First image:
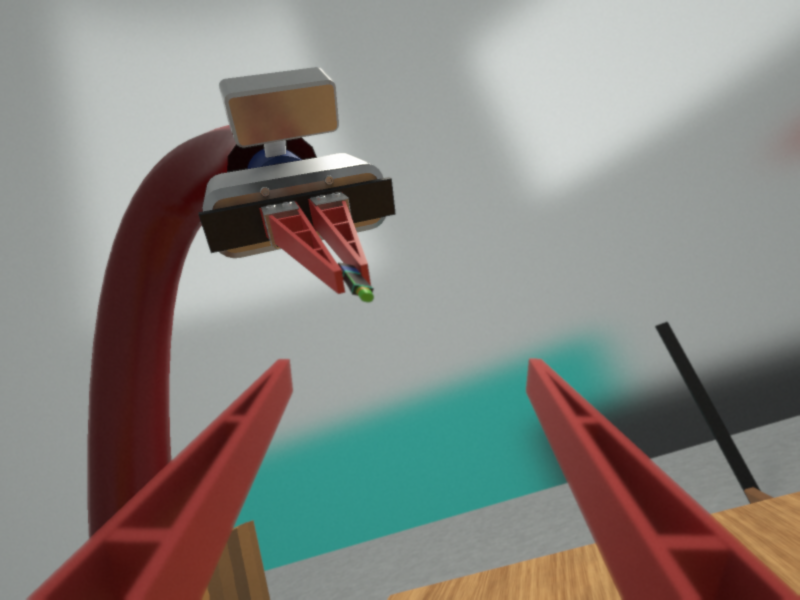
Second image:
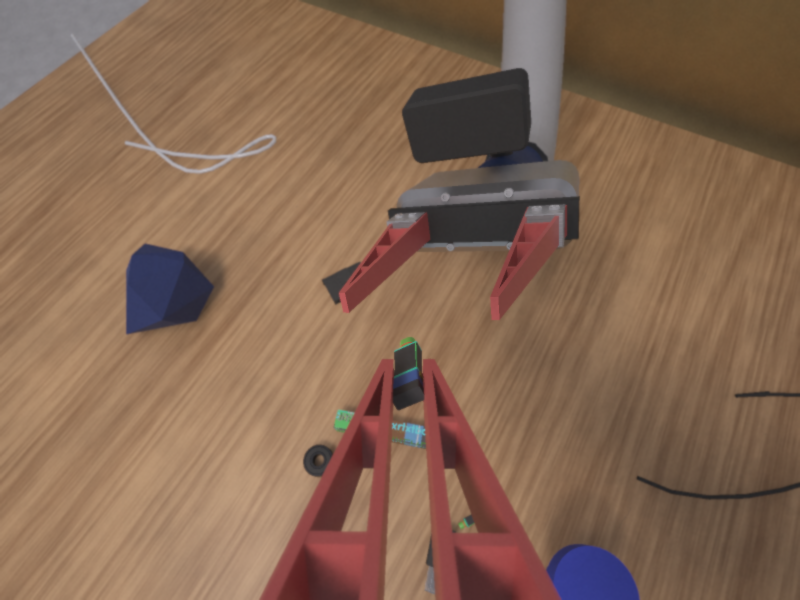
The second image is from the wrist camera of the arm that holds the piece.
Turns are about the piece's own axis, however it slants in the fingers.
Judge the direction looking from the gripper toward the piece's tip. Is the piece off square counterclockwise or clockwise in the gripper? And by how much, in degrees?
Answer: 26° counterclockwise
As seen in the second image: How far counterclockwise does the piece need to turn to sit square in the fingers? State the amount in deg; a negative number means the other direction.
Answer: -26
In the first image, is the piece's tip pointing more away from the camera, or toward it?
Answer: Toward
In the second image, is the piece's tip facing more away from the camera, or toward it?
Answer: Away
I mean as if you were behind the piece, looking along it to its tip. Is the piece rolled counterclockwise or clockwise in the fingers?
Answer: Counterclockwise
